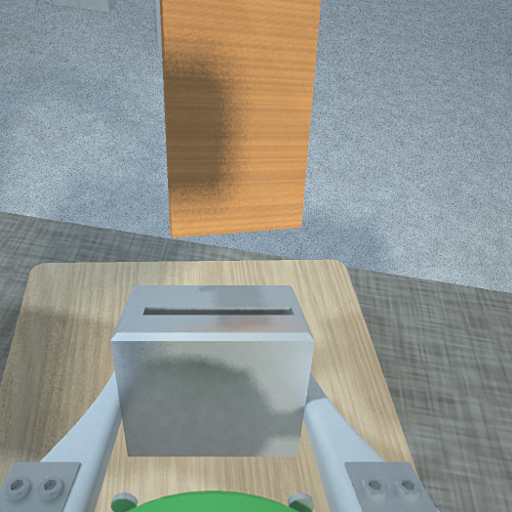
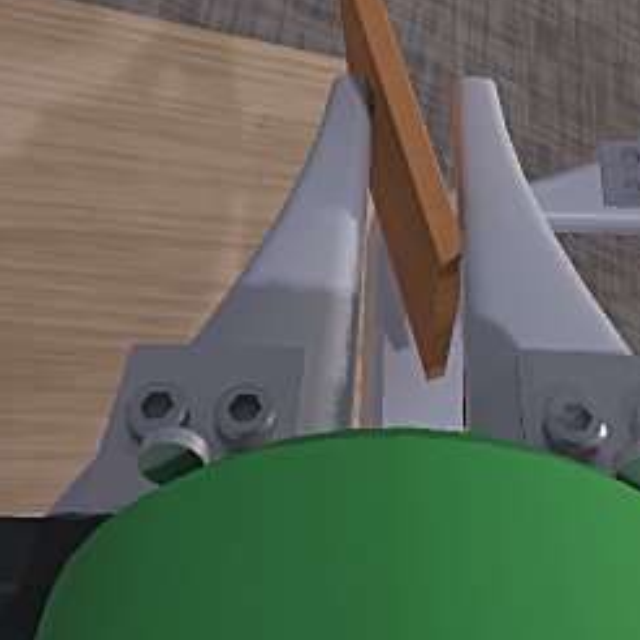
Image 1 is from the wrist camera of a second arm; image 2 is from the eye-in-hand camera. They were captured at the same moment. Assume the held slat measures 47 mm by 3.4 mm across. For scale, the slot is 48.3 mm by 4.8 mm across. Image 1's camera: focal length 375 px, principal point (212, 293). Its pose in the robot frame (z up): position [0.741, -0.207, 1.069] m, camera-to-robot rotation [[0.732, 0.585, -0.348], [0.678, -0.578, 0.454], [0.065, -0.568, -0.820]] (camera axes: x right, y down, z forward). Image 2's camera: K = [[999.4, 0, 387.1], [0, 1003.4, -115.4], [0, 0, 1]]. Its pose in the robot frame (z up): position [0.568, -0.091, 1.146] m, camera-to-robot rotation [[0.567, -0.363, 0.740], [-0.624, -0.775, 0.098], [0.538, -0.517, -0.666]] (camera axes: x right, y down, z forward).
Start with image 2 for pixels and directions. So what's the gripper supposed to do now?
Tilt the held slat's tail end 6° right, pivoting on its tip. Twist it 19° clockwise, as seen from its tail end. Shift the held slat 18.0 mm right and 7.5 mm down in the image. Then guide it straight in.
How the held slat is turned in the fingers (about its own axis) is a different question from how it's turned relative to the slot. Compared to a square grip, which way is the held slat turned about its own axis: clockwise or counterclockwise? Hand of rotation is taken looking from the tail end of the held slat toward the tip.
Counterclockwise
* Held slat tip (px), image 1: (238, 231)
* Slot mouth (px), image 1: (218, 311)
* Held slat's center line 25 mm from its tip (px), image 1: (240, 153)
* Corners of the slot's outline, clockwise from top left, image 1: (145, 307), (291, 307), (294, 314), (142, 314)
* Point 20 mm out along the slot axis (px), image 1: (218, 253)
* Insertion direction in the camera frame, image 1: [0.00, 0.89, 0.46]
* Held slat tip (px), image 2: (398, 254)
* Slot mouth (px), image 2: (473, 318)
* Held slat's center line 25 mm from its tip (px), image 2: (396, 218)
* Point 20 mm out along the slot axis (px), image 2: (488, 297)
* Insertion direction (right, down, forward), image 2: [-0.08, 0.56, 0.82]
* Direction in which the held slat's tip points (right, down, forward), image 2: [0.02, 0.56, 0.83]
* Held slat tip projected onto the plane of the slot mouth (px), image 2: (389, 279)
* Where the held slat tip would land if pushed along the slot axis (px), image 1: (236, 286)
